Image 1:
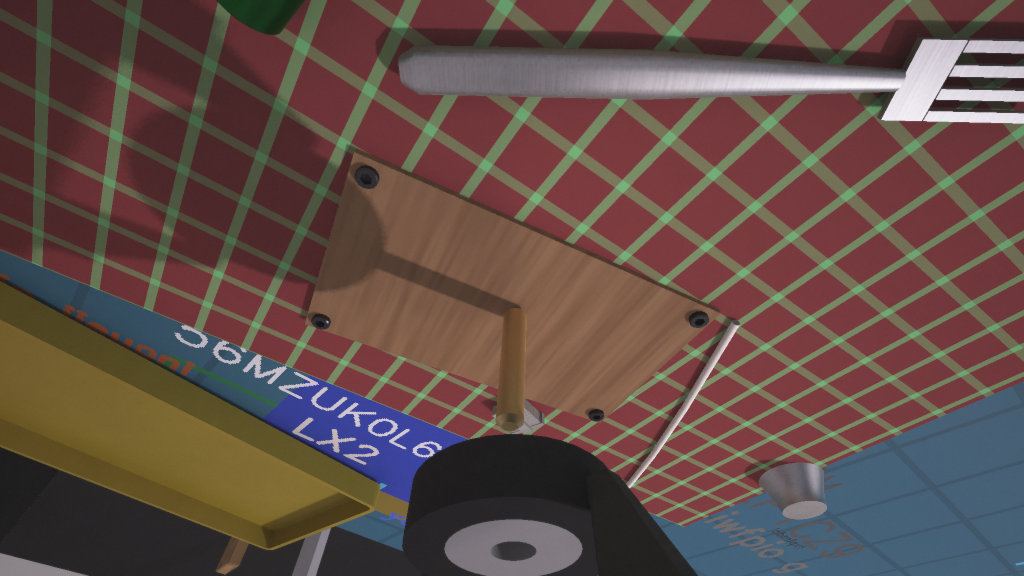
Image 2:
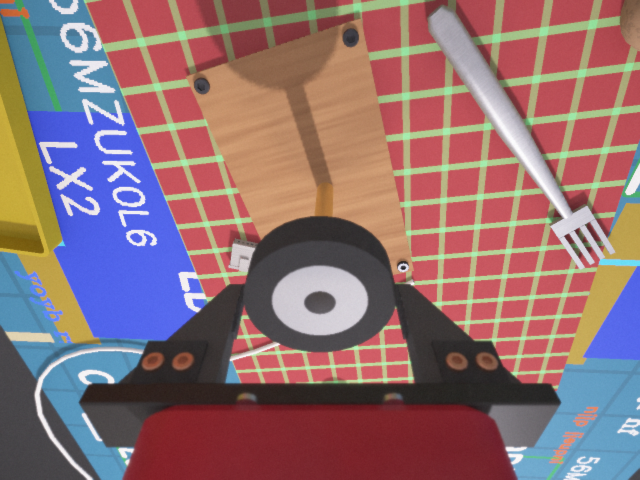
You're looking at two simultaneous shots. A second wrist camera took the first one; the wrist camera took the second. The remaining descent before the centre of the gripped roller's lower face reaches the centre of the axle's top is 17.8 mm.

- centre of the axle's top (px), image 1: (509, 426)
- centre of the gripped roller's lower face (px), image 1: (513, 489)
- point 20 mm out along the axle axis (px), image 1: (506, 495)
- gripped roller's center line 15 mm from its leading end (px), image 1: (513, 551)
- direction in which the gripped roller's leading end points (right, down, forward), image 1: [0.00, -0.63, 0.77]
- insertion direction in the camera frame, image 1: [0.04, -0.65, 0.76]
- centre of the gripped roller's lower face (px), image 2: (319, 274)
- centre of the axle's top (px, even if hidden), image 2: (321, 241)
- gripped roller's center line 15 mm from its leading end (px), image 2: (319, 302)
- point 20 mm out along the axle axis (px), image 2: (319, 273)
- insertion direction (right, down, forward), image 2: [0.04, -0.57, 0.82]
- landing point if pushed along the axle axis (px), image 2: (321, 246)
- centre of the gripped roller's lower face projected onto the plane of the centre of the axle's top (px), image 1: (515, 429)

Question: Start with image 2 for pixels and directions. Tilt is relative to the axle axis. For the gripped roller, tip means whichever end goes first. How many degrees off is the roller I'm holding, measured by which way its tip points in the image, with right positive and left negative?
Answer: -3°

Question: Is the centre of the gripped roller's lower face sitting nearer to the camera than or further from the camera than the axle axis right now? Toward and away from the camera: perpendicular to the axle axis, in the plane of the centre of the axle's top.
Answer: further

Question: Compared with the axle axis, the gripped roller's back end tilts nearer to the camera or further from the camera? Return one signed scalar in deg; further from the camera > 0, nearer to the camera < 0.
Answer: 1

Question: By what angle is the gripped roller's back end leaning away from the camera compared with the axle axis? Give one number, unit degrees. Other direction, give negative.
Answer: 1

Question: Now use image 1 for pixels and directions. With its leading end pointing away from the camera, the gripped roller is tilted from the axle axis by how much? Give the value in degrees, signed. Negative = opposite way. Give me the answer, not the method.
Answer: 1

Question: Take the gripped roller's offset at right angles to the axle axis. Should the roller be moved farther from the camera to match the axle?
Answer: No

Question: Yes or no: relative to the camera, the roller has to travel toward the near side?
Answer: Yes
